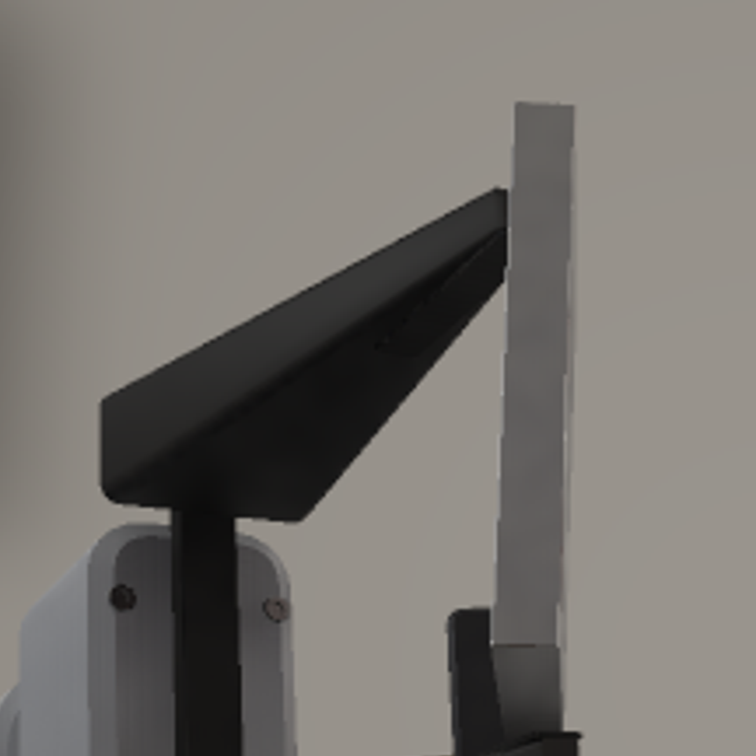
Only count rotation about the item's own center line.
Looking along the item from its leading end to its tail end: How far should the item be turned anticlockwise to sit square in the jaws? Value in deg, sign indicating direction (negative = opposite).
6
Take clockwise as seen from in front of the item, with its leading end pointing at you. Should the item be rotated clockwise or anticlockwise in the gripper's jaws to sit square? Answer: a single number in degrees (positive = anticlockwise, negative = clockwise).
6
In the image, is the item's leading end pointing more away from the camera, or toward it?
Toward
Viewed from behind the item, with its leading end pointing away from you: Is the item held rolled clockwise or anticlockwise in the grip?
Anticlockwise
